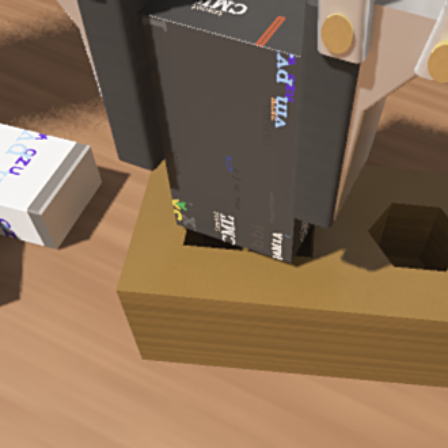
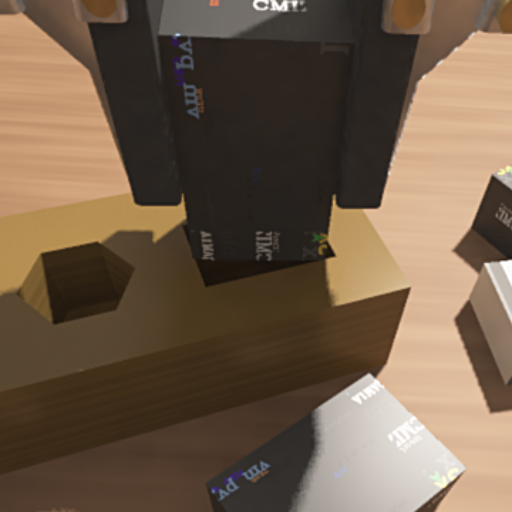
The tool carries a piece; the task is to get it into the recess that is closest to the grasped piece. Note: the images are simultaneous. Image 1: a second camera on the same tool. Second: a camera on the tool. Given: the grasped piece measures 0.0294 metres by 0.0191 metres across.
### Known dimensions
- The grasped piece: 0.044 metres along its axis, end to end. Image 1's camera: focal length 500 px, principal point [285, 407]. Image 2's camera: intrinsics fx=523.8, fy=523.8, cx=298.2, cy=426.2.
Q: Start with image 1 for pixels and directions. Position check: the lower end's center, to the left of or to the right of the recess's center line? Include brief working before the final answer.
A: Lower end at [249, 217], recess at [252, 220]
Gap along the axis ≈ 1.9 mm
Pushed straight in, it lands at [249, 223]
Its miss has a component of 3.0 px to the left
Scale that way ≈ 4.05 px/mm
Offset = 3.0 / 4.05 = 0.7 mm
Answer: left

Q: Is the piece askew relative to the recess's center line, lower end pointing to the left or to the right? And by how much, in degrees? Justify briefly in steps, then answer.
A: Lower end at [249, 217]
30 mm back along its center line: [246, 91]
If it were straight, that would be at [247, 92]
The difference has a component of 1.2 px to the left
At about 5.28 px/mm, that's 1.2 / 5.28 = 0.2 mm
Its top leans asin(0.2 / 30) = 0° that way
Answer: 0°

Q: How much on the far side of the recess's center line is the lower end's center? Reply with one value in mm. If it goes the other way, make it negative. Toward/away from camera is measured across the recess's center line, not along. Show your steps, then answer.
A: Image 1: lower end at [249, 217], recess at [252, 220]
Image 2: lower end at [259, 230], recess at [258, 240]
Let g be the gap along the axis, d the offset away from image 1's camera, and s the offset to the right in image 1
s ≈ -0.7 mm
In image 1 it looks 0.6 mm out along the axis: 0.73 g + 0.68 d = 0.6
In image 2 it looks 2.3 mm out along the axis: 0.76 g - 0.6 d - 0.27 s = 2.3
Solving: g = 1.9 mm, d = -1.1 mm
Answer: -1.1

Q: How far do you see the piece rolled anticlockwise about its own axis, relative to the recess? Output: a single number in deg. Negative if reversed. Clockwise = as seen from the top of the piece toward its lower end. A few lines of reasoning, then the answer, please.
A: Across its lower end, its midline runs from [195, 199] to [305, 235]
Matched to the recess, that would run from [189, 212] to [309, 222]
So it's rolled about 18° clockwise
Answer: -18

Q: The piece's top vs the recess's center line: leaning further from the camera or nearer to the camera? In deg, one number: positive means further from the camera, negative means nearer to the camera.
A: 1
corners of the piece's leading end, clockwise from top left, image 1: [212, 176], [319, 210], [290, 263], [176, 224]
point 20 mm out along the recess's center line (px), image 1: [251, 146]
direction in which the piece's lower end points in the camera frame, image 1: [-0.04, 0.47, 0.88]
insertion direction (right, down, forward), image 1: [-0.05, 0.45, 0.89]
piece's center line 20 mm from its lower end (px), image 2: [258, 148]
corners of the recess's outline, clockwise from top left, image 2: [181, 225], [304, 199], [336, 256], [205, 287]
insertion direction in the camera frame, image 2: [-0.04, 0.49, 0.87]
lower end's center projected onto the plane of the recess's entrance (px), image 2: [259, 236]

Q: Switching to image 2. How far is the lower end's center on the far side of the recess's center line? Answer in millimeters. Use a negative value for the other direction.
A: 1.4

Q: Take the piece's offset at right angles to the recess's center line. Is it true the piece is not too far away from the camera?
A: No
